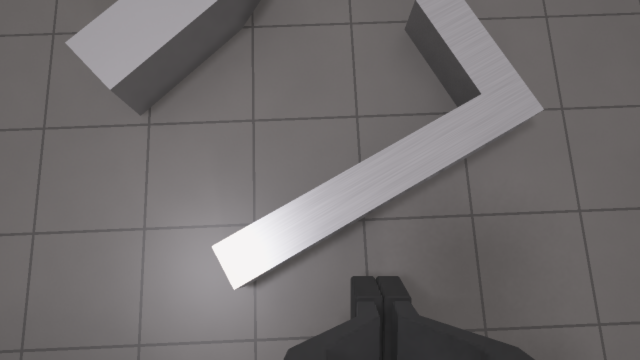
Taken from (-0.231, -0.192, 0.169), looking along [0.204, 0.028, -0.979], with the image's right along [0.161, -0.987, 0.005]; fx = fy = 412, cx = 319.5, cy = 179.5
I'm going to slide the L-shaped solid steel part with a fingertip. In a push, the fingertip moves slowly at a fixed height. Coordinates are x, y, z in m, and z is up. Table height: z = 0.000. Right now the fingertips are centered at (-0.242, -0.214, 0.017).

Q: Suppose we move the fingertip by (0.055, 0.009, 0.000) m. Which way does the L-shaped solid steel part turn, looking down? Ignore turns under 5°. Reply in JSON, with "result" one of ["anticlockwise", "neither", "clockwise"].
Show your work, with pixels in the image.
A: The push goes from (374, 309) to (369, 158).
In the image, it goes mostly up.
The center of mass is at (400, 145). Projected to the push's height, it's at (404, 140).
The push's line passes left of the center of mass.
Pushing up, left of the center of mass, turns it clockwise.
Answer: {"result": "clockwise"}
